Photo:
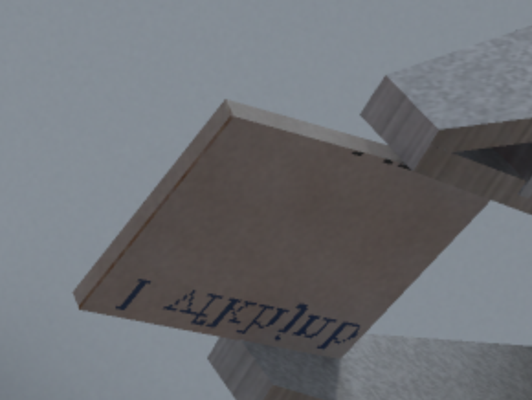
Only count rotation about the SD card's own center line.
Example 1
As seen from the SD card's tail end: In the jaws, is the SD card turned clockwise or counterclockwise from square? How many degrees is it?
11 deg counterclockwise

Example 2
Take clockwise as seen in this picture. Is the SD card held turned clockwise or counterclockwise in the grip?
clockwise

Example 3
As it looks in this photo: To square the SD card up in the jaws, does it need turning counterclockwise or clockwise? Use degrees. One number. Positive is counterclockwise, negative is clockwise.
11

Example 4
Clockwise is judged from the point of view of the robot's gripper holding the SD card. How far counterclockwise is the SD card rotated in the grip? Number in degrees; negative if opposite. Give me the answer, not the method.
11
